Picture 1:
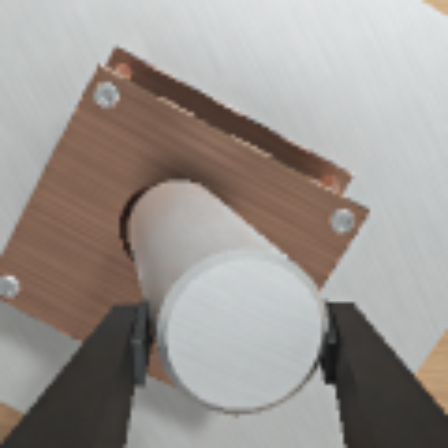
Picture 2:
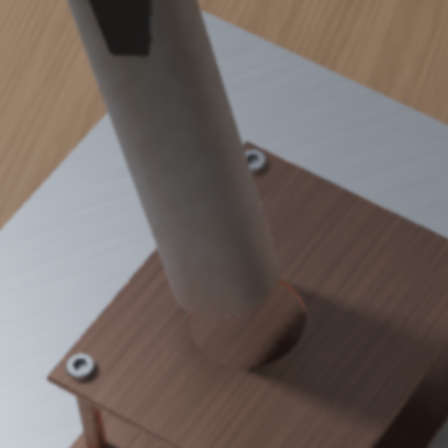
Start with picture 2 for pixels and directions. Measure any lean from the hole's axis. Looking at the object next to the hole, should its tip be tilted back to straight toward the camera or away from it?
Its tip should be tilted back away from the camera.
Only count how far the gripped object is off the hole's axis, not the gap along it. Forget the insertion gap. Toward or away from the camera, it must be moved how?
Toward the camera
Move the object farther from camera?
No
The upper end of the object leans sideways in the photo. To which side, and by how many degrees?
Left, 9.1°
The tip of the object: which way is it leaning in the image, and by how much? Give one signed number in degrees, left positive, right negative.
-9.1°
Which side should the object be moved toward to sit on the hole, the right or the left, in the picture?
right
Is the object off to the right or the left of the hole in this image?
The left
